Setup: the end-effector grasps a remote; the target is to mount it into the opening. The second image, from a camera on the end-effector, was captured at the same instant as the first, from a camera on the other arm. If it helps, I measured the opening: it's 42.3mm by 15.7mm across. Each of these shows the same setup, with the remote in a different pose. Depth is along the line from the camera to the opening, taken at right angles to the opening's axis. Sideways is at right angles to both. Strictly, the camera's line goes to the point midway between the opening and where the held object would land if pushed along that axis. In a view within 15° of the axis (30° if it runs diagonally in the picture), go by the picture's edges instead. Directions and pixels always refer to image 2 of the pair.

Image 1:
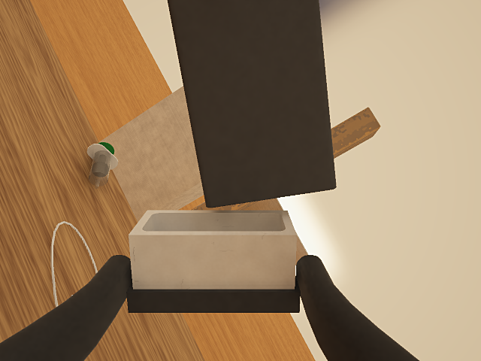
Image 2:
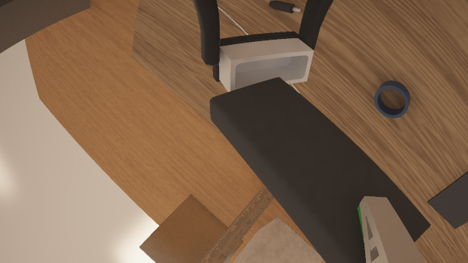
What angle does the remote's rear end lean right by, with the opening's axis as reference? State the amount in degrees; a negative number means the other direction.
7
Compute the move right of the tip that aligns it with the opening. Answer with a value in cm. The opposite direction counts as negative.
1.9
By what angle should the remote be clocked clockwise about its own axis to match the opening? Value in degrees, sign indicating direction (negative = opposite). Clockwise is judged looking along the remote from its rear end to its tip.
0
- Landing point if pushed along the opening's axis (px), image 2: x=241, y=90

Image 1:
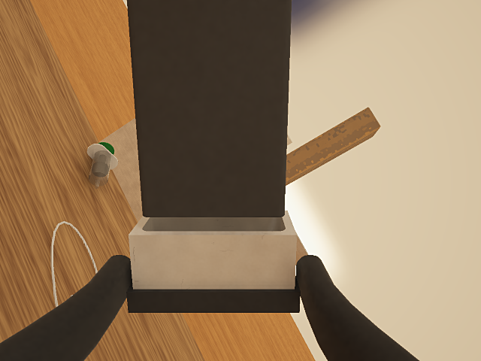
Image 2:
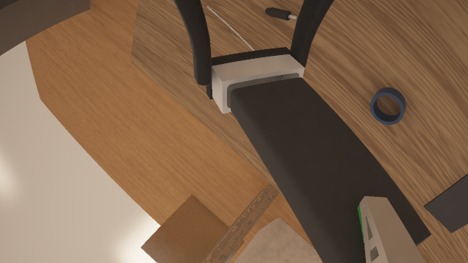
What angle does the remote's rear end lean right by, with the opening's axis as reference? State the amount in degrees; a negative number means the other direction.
0
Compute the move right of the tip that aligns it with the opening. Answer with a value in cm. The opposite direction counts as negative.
0.0
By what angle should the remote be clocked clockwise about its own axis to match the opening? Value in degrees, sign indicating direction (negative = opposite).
0
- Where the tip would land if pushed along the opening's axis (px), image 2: x=264, y=89

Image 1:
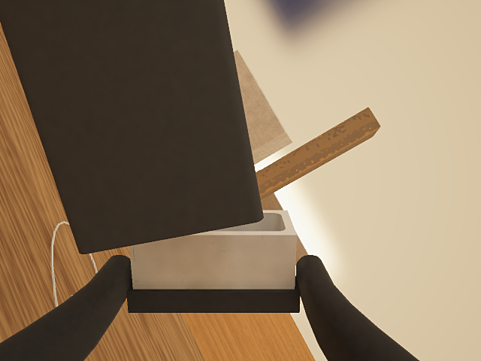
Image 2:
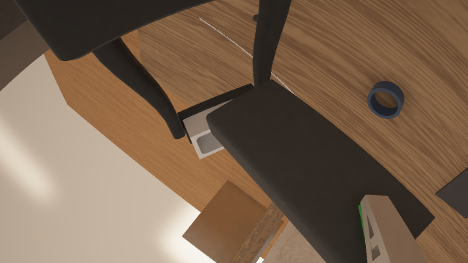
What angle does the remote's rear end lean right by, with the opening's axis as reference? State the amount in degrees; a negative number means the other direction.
11
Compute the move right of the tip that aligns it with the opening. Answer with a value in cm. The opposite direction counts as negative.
-1.3
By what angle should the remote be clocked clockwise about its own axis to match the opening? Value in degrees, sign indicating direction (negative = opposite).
1
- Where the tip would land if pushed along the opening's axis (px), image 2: x=236, y=96

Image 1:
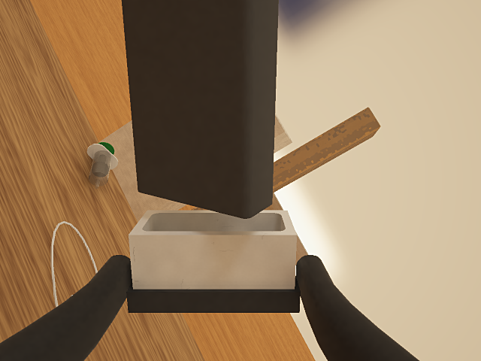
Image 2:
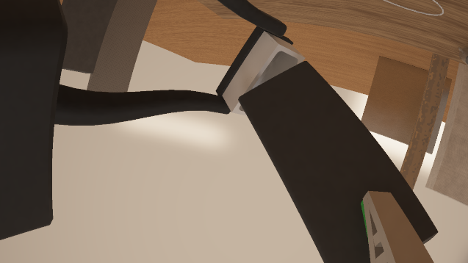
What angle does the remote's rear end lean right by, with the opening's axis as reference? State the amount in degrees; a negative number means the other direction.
-1
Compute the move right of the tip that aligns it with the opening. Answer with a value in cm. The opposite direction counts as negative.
-0.3
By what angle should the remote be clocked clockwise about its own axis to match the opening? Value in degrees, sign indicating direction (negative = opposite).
-33
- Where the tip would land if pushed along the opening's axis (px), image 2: x=269, y=78

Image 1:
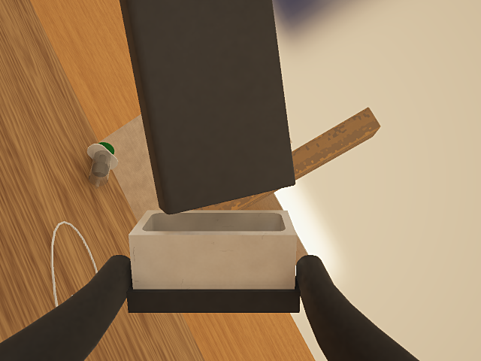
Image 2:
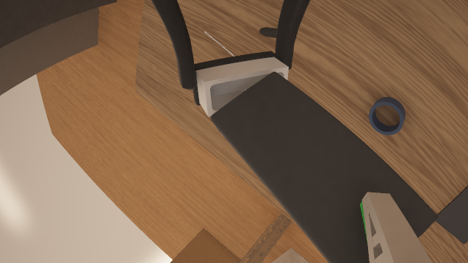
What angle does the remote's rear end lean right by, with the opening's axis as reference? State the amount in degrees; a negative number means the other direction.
4
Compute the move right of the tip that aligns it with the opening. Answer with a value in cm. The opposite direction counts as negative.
0.5
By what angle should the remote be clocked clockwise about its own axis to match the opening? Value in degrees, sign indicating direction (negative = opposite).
23
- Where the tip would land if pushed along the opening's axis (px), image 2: x=241, y=95
